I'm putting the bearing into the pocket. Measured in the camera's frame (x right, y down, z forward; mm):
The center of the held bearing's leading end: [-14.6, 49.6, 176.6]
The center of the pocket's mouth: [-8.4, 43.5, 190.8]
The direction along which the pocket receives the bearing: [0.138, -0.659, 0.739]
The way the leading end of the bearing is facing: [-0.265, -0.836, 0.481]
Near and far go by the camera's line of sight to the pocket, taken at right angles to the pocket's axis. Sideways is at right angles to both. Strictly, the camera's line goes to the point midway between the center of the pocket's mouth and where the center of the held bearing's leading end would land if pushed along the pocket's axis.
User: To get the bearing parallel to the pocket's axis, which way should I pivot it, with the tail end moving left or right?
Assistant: Left

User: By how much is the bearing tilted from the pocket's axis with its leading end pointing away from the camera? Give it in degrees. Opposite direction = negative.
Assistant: -15.2

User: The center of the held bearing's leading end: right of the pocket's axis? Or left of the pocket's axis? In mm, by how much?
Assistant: Left, 5 mm

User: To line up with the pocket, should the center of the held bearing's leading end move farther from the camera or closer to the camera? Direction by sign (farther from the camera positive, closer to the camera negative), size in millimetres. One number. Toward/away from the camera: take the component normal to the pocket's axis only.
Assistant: 4
